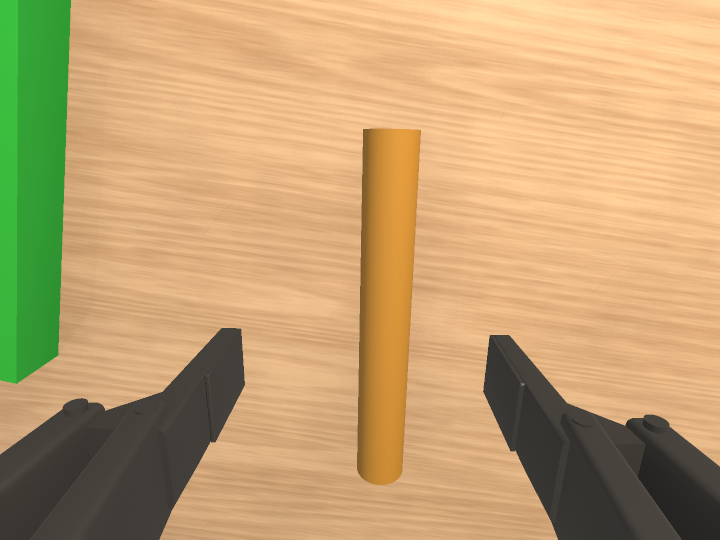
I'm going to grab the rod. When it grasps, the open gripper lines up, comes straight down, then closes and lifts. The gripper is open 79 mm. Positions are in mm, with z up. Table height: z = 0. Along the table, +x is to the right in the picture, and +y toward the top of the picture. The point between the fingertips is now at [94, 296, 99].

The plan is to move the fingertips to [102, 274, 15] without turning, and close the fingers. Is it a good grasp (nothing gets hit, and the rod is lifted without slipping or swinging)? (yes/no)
yes

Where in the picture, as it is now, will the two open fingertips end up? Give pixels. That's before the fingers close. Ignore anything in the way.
[305, 318] and [455, 322]

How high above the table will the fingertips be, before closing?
15 mm

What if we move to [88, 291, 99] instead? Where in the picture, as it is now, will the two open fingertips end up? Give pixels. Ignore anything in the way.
[224, 368] and [464, 375]

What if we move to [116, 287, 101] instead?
[310, 383] and [553, 390]

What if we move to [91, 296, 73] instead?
[255, 324] and [461, 330]

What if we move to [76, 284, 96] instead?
[194, 381] and [425, 388]
